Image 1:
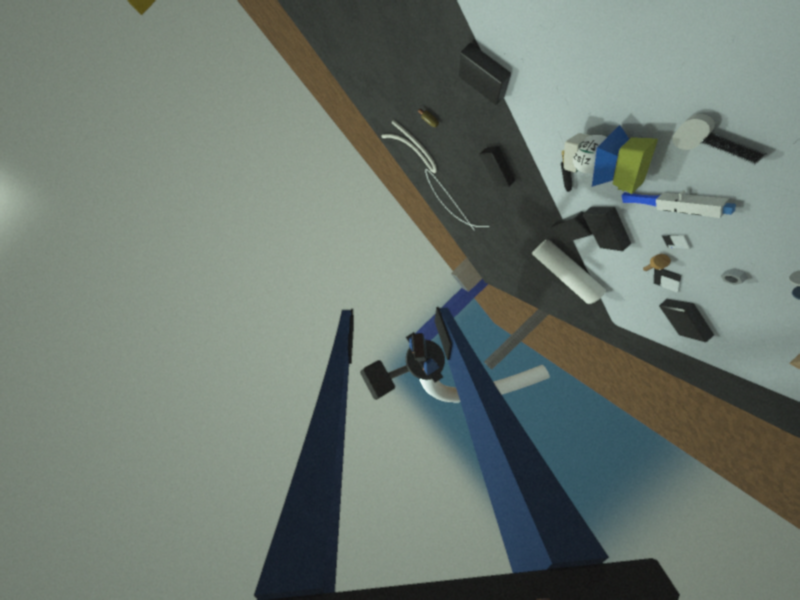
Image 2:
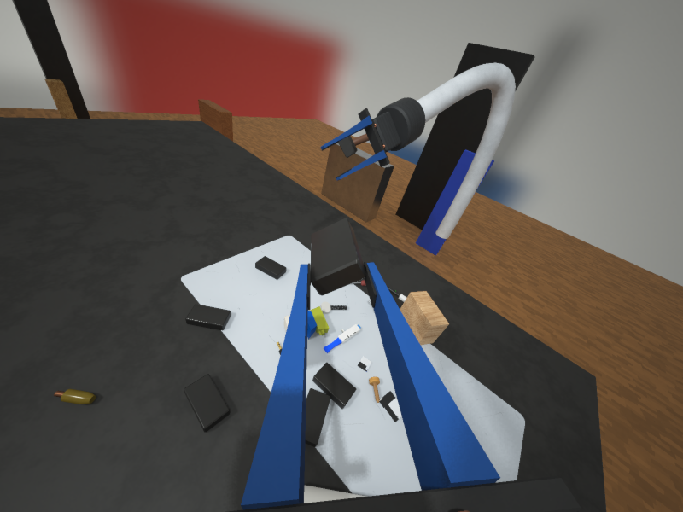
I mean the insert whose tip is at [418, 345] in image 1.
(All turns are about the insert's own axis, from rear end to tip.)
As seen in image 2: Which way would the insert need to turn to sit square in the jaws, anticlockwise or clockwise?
clockwise
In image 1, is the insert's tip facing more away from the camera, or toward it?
toward
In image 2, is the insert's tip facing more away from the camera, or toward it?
away
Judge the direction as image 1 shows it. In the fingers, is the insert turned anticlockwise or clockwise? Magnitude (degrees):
clockwise, 27.6°
